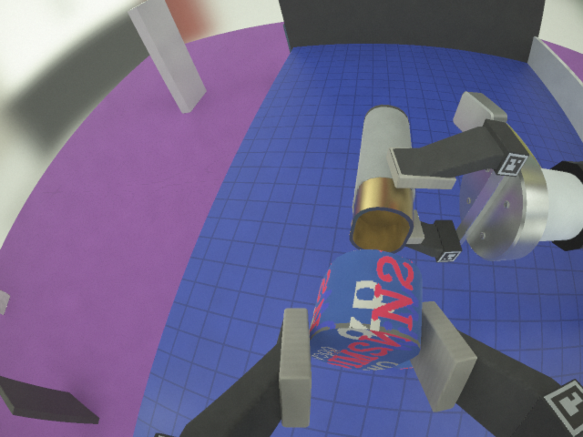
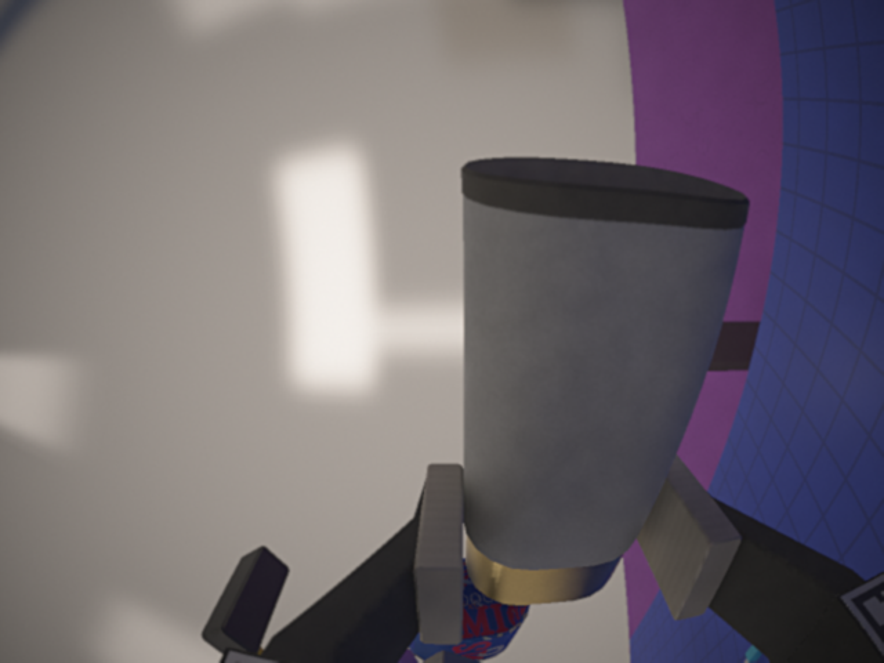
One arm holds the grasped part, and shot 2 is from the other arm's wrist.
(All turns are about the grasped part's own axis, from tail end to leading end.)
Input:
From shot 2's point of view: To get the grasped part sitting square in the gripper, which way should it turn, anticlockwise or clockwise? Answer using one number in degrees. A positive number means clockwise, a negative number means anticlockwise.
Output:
11.6

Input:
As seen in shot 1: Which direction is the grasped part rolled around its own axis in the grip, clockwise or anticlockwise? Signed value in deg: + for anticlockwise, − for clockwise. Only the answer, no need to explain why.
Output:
-11.6

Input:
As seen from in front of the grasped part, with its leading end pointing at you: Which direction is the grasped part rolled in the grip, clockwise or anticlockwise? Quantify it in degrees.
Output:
Anticlockwise, 11.6 degrees
